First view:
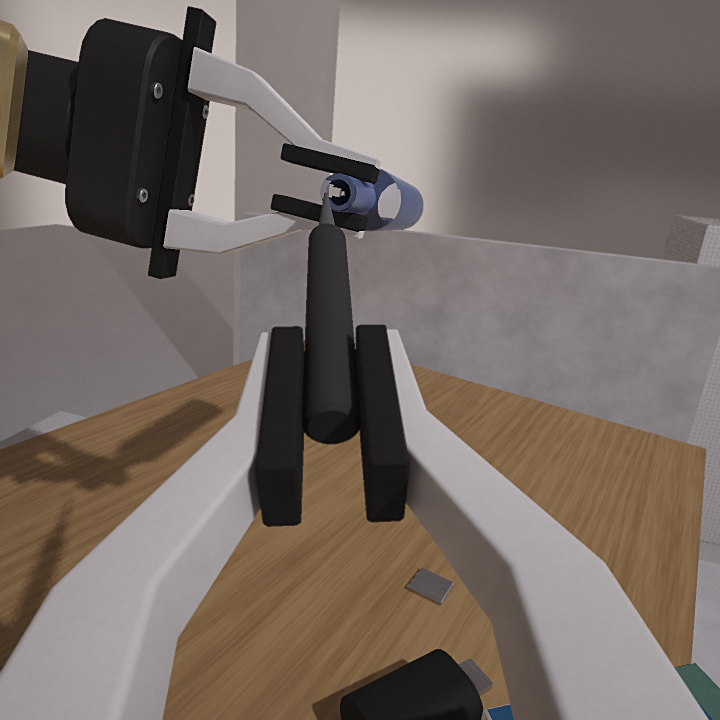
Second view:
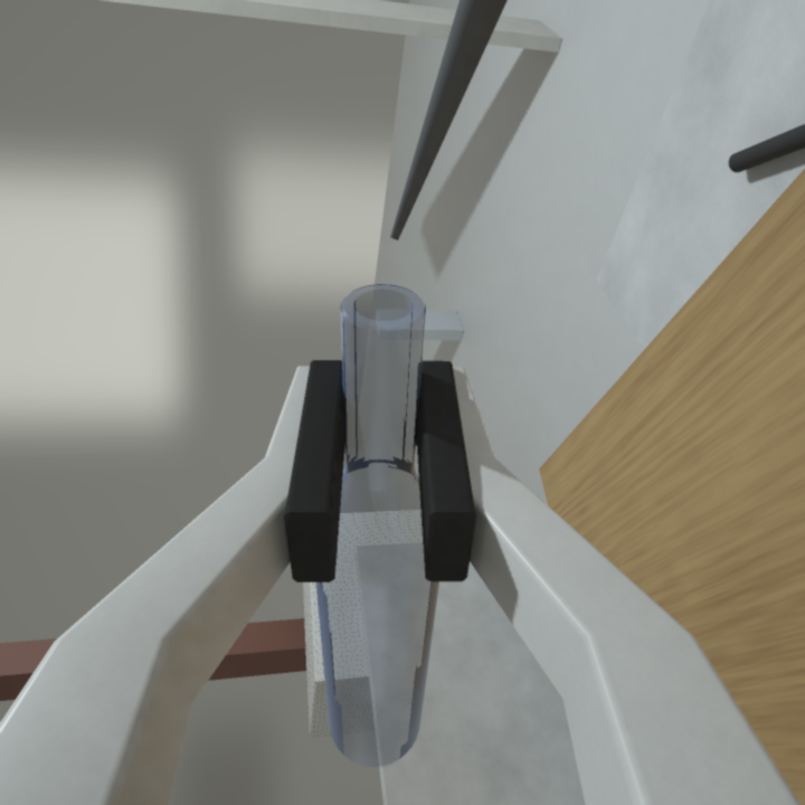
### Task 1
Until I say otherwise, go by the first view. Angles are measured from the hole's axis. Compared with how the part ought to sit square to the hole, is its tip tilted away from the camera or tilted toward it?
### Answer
Away from the camera
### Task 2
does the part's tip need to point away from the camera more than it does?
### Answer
no
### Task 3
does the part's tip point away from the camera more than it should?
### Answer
yes
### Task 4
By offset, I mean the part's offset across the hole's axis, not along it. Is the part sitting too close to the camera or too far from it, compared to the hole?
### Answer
Too far
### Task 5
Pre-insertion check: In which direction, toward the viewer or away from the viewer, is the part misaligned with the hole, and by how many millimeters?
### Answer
Away from the viewer, 0.8 mm
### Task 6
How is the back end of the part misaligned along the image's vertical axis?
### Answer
Tilted down
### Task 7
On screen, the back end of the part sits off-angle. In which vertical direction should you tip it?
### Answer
Up
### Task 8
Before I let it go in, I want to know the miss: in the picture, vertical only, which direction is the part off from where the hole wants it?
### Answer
Down
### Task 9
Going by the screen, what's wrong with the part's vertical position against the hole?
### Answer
It's low
